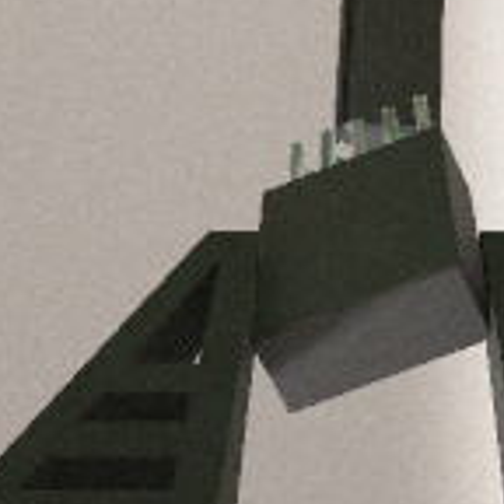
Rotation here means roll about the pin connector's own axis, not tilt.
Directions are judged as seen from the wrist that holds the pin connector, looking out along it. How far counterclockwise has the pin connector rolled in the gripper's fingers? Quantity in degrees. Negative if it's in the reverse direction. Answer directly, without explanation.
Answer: 23
